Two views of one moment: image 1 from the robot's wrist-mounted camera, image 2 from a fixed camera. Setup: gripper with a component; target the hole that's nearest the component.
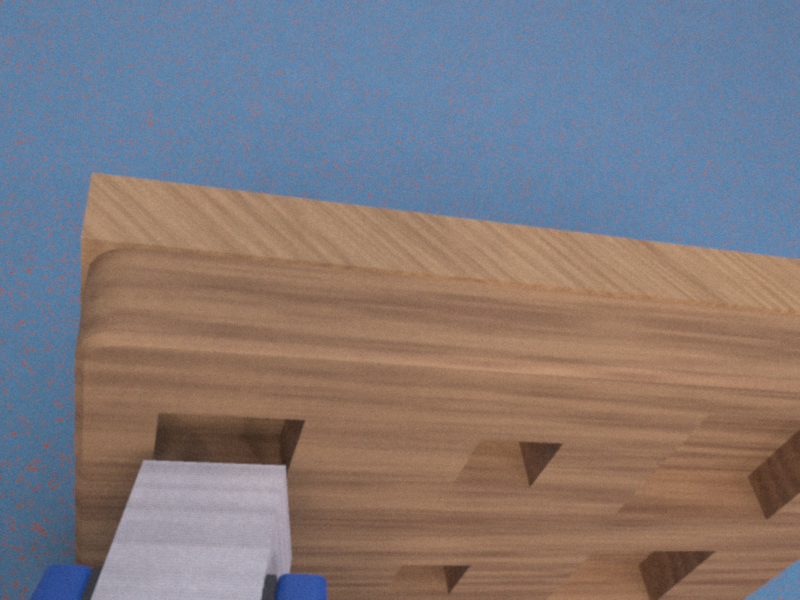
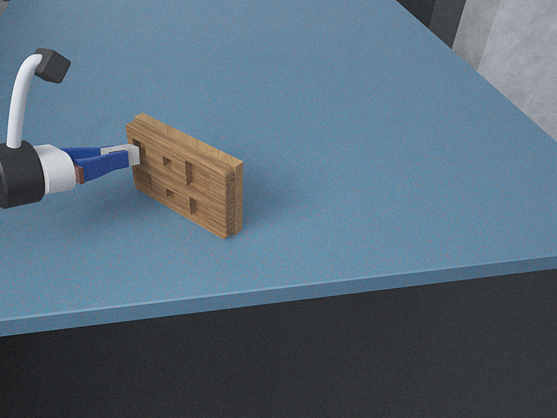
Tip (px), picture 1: [220, 511]
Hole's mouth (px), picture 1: [224, 454]
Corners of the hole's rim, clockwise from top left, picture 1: [158, 412], [305, 420], [281, 490], [149, 486]
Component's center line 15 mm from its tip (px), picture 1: [201, 588]
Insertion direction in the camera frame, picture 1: [-0.12, -0.75, 0.65]
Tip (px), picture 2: [134, 153]
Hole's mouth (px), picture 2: [139, 148]
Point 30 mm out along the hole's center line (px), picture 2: [121, 158]
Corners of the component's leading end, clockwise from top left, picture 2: [130, 143], [138, 147], [139, 163], [131, 160]
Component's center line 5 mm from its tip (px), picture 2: [131, 154]
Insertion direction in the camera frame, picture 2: [0.59, -0.50, 0.63]
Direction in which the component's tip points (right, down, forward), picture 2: [0.72, -0.23, 0.66]
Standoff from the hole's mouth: 8 mm
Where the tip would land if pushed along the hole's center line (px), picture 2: [139, 151]
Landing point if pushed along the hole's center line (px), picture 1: [221, 466]
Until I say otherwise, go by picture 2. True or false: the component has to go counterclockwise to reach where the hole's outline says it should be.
False.
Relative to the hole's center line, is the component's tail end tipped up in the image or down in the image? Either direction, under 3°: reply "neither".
Up
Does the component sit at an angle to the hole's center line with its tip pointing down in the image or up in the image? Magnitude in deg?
Down, 17°
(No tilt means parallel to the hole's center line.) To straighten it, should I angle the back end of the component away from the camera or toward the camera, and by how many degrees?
Toward the camera, 2 degrees
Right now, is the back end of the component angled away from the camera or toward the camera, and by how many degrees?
Away from the camera, 2 degrees
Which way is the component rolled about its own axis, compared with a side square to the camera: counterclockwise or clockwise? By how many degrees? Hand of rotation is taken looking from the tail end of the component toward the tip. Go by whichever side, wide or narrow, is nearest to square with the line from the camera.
Clockwise, 17°
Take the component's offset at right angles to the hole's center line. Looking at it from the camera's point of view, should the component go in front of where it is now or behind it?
front
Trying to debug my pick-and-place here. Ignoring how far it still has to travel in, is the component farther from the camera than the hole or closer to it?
Farther
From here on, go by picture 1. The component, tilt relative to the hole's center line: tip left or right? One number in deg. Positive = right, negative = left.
10
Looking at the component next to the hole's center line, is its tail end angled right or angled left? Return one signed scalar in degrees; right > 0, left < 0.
-10
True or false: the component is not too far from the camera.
False
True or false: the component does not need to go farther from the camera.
True
